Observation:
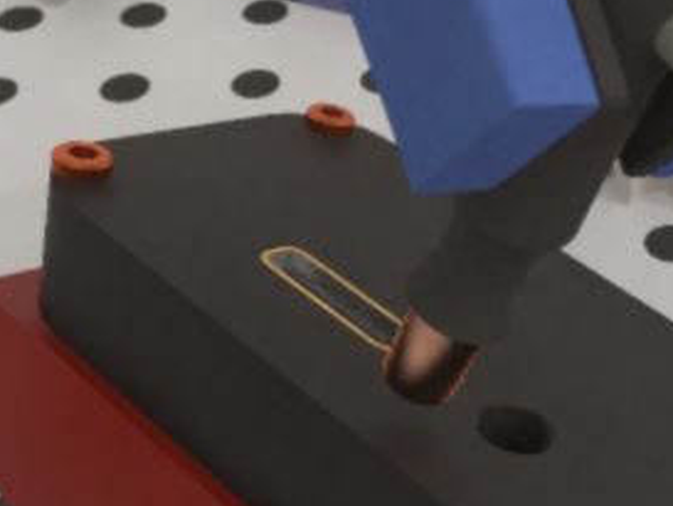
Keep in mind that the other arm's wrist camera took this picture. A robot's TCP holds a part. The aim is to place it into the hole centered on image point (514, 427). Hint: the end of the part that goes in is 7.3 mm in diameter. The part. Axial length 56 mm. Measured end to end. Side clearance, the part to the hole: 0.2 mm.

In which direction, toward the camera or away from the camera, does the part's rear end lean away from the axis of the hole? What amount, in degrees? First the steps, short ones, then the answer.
If it were straight, the part would be seen about 57° from end-on
It's seen about 45° from end-on
Its rear end leans 57 - 45 = 12° toward the camera, so its leading end points away from the camera
Final answer: 12 degrees toward
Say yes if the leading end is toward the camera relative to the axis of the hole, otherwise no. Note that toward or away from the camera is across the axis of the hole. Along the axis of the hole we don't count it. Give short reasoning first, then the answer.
Leading end at (418, 376), hole at (514, 427)
Gap along the axis ≈ 4.0 mm
Pushed straight in, it lands at (410, 410)
Its miss has a component of 12.2 px toward the camera
Scale that way ≈ 5.96 px/mm
Offset = 12.2 / 5.96 = 2.0 mm
Final answer: yes
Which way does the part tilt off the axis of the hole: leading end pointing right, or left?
left
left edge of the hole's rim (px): (476, 416)
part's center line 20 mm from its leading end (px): (500, 227)
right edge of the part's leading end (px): (454, 391)
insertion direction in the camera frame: [-0.26, 0.84, 0.47]
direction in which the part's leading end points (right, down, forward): [-0.41, 0.66, 0.63]
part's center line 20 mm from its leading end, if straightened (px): (468, 187)
